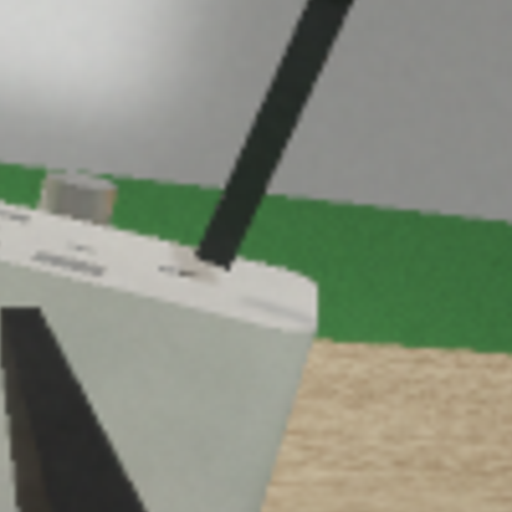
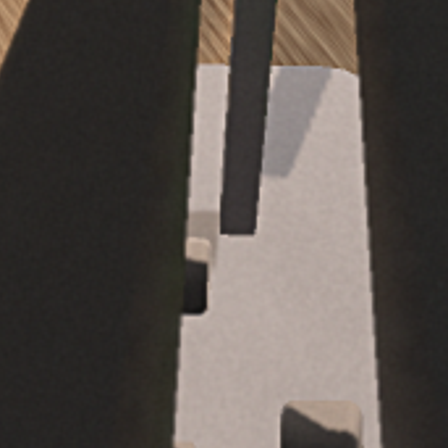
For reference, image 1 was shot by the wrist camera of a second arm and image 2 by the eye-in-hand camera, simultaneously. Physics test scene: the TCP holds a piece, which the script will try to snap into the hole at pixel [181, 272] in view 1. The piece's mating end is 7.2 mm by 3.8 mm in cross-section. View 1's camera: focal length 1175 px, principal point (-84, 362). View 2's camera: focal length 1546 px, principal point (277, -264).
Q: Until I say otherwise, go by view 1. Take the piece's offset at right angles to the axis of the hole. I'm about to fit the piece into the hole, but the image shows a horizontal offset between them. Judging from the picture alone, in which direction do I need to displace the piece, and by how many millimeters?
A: Left, 5.2 mm.
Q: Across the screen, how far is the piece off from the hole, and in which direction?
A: 5.2 mm to the right
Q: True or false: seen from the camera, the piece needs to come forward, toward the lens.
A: False
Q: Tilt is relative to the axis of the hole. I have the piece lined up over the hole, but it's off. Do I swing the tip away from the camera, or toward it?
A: Toward the camera.
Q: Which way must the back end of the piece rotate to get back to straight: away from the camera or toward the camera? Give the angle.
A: Away from the camera, 3°
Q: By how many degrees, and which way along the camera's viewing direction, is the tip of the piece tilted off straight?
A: 3° away from the camera
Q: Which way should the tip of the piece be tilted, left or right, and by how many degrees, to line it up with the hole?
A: Right, 9 degrees
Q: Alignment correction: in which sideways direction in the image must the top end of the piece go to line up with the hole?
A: Left
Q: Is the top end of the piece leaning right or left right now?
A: Right
